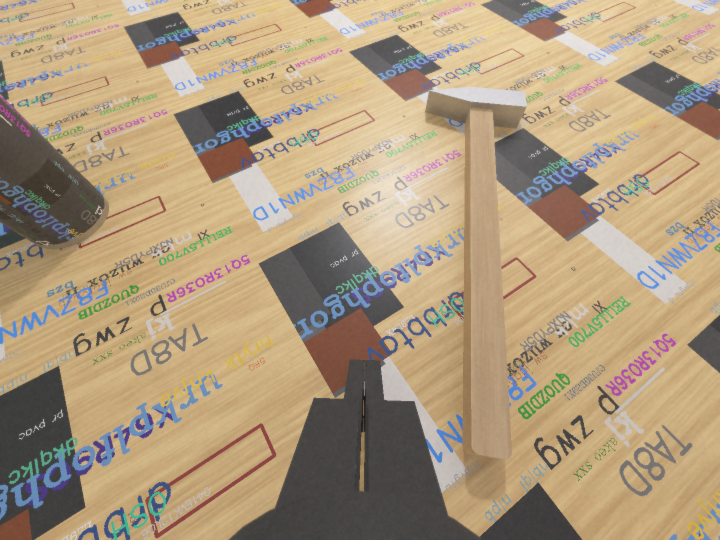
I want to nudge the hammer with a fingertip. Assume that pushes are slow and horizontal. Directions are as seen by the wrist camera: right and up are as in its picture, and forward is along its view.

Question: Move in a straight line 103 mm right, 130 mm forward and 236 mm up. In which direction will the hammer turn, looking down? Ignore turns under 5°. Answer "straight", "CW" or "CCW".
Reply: CW
